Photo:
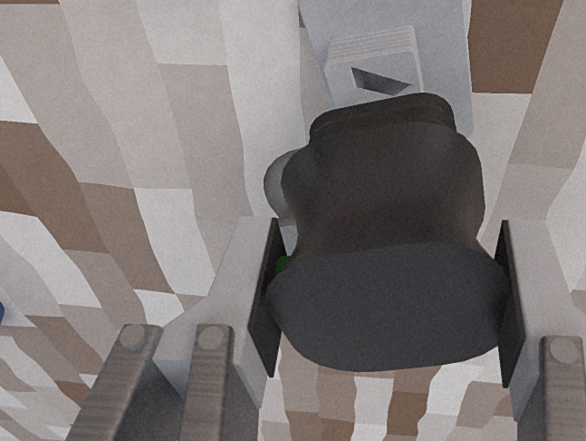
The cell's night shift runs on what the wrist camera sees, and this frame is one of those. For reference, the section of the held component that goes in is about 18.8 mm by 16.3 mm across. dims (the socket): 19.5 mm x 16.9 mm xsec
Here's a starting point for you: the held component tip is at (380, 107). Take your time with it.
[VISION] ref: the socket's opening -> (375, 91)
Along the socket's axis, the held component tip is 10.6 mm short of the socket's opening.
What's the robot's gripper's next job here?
Tilt the held component's rear end 3.9° to the left, pivoting on its tip. Shift the held component 2.0 mm to the left and 1.9 mm away from the viewer. Then push it straight in.
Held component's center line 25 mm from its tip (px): (383, 165)
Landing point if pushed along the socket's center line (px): (381, 86)
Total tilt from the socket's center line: 4.0°
